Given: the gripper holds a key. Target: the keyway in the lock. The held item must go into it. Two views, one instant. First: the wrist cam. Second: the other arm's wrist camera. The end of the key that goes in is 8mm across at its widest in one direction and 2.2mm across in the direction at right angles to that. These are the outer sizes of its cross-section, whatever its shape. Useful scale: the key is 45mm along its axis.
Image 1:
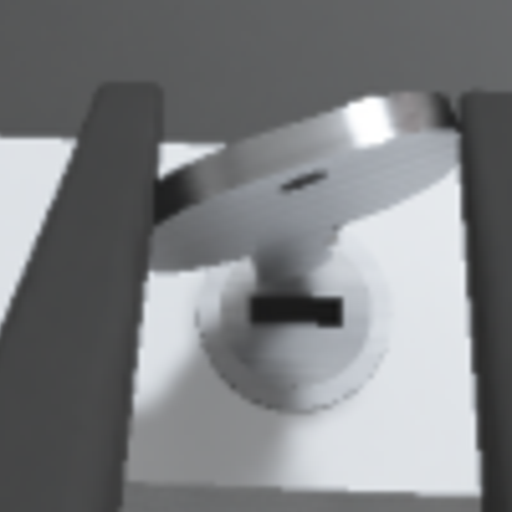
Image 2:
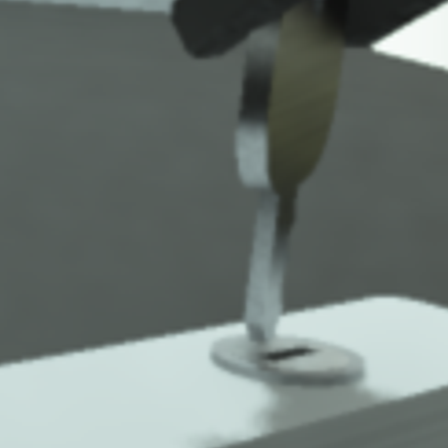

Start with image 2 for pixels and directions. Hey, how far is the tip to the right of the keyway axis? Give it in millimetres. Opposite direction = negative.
-3.3

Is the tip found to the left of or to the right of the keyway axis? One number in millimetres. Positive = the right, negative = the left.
-3.3

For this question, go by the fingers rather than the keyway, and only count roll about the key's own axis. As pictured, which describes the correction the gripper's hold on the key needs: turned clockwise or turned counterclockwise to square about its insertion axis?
It needs to be turned clockwise.

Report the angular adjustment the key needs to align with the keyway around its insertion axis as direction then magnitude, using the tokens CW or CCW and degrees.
CW 20

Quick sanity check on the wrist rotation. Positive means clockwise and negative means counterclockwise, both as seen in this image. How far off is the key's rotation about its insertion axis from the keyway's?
-20°

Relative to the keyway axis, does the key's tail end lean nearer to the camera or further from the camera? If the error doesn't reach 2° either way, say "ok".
nearer

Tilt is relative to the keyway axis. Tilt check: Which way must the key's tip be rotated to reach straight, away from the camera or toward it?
The tip must be rotated 4° toward the camera.

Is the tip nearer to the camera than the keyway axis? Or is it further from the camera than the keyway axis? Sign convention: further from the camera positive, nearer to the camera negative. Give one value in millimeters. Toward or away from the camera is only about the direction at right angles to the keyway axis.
2.4

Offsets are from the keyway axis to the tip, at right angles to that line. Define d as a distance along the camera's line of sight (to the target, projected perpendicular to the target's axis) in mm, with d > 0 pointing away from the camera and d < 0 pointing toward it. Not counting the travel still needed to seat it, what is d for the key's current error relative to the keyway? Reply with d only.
2.4
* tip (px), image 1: [296, 264]
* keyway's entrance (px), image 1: [295, 310]
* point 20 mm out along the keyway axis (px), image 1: [307, 254]
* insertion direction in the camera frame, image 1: [-0.04, 0.45, 0.89]
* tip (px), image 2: [261, 339]
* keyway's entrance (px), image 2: [288, 354]
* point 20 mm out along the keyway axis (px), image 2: [308, 182]
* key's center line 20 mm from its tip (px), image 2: [282, 172]
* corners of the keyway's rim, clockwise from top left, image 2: [255, 356], [301, 346], [320, 352], [275, 362]
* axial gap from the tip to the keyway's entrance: 0.8 mm
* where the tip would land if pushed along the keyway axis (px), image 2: [260, 346]
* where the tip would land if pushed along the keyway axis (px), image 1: [296, 266]

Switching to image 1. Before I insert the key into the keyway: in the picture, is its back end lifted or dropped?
Dropped

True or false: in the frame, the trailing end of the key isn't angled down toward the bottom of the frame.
False
